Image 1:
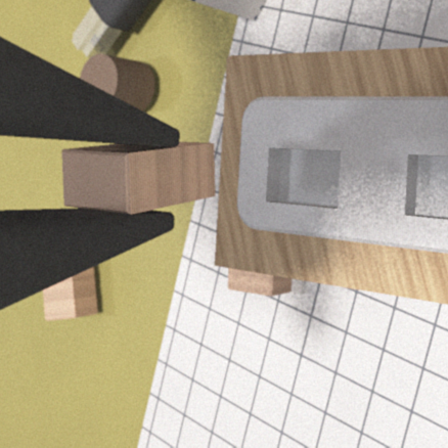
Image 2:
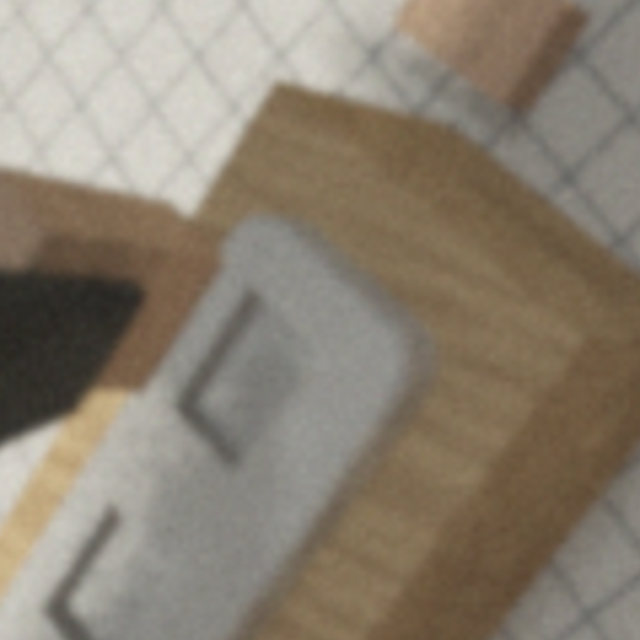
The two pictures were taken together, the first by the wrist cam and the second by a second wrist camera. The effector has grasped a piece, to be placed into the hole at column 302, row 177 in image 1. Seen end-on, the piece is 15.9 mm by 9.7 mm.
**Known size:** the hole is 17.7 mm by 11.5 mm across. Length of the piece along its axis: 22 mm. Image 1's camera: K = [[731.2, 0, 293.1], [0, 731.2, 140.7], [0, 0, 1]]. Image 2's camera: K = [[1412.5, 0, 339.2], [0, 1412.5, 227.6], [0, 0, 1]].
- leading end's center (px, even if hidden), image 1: (183, 167)
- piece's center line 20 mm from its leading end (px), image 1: (101, 179)
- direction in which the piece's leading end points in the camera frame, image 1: [0.55, -0.07, 0.83]
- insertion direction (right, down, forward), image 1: [0.55, 0.06, 0.83]
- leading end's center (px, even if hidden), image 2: (162, 297)
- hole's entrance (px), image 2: (240, 379)
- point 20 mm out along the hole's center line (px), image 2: (121, 384)
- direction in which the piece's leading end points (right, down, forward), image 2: [0.62, 0.14, 0.77]
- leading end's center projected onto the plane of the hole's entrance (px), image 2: (299, 302)
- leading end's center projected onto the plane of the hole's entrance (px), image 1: (257, 170)
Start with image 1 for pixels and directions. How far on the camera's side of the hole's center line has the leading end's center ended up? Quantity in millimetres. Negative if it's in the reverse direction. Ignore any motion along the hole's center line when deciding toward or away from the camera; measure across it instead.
-11.5
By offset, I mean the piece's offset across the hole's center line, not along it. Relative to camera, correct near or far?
Near
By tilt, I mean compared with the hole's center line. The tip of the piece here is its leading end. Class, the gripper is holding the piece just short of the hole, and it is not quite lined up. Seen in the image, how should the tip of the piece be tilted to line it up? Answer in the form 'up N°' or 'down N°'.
down 7°
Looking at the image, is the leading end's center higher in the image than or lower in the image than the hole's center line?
higher
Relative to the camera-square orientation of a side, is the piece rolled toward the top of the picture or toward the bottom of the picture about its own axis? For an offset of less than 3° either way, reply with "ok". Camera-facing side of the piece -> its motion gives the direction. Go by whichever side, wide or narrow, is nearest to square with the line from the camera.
down
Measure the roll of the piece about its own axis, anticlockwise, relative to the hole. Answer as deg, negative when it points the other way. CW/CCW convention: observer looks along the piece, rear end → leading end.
0
